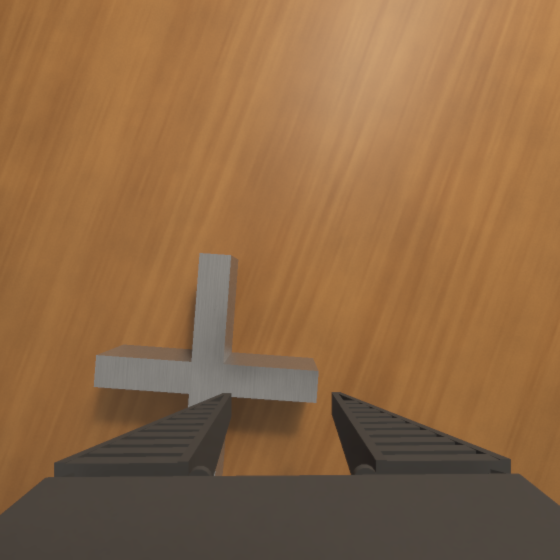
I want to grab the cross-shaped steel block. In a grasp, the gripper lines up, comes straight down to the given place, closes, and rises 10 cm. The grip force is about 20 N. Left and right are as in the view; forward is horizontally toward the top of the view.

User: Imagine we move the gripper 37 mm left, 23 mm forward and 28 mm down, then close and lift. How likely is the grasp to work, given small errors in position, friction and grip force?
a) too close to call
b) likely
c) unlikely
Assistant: a

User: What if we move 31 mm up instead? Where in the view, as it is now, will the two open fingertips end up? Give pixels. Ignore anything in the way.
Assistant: (215, 444) and (348, 443)

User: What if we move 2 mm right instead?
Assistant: (237, 404) and (337, 403)

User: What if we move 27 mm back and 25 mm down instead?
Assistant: (239, 437) and (323, 436)

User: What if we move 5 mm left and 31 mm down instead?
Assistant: (232, 380) and (312, 379)
